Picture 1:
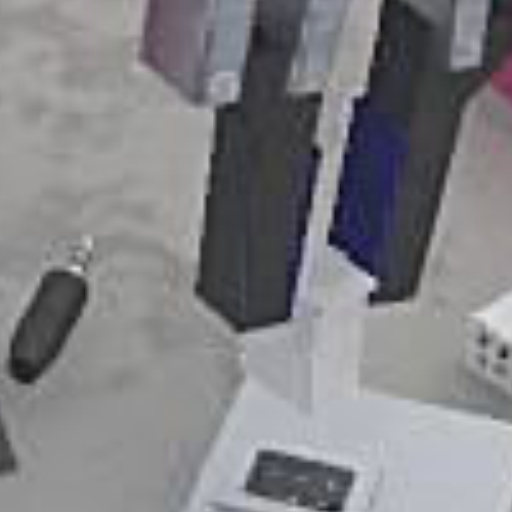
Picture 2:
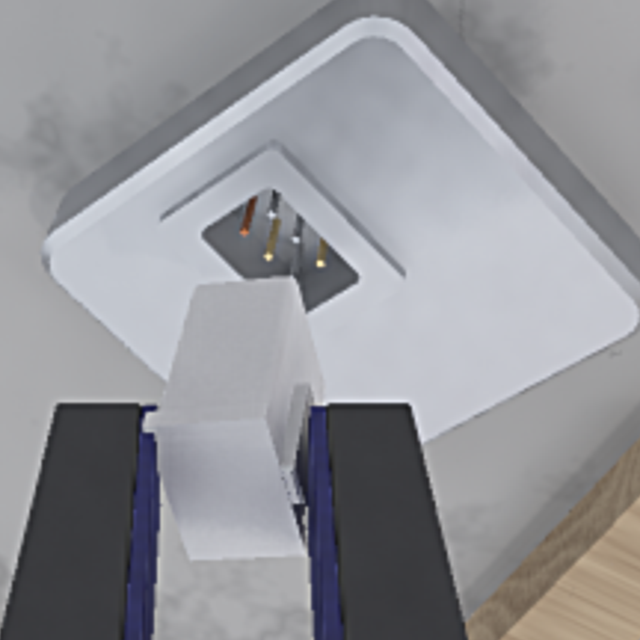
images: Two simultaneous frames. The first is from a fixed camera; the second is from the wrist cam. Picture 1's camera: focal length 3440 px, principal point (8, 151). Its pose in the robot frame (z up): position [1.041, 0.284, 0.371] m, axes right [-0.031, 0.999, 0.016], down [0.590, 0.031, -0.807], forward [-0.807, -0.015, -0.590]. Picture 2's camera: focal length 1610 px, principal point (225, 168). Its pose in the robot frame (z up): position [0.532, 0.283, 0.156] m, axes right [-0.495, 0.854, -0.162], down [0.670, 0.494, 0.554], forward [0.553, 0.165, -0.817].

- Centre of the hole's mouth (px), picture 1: (299, 481)
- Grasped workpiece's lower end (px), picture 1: (298, 379)
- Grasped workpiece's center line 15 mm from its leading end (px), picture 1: (305, 303)
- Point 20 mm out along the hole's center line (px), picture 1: (308, 383)
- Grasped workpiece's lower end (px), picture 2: (260, 338)
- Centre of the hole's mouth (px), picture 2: (280, 256)
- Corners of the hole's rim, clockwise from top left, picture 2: (196, 233), (270, 184), (364, 279), (289, 323)
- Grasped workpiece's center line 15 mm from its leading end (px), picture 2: (237, 440)
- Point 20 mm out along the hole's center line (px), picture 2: (254, 372)
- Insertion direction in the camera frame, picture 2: [0.16, -0.55, 0.82]
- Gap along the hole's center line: 18.2 mm
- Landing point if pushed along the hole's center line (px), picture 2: (284, 234)
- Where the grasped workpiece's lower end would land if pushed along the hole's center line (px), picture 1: (291, 469)
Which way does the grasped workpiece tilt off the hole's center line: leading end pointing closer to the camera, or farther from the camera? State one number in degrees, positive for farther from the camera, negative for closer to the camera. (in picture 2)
0
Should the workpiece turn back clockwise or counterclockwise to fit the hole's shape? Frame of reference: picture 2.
counterclockwise
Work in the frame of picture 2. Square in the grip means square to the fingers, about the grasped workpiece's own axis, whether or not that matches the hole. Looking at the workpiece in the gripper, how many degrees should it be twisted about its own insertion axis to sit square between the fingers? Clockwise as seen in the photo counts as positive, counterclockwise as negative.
14°
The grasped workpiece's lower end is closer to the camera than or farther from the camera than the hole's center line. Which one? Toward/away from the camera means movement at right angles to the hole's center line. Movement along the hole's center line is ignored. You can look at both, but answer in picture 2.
Closer
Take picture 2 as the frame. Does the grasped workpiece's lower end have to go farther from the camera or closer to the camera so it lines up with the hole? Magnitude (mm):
3.1 mm farther
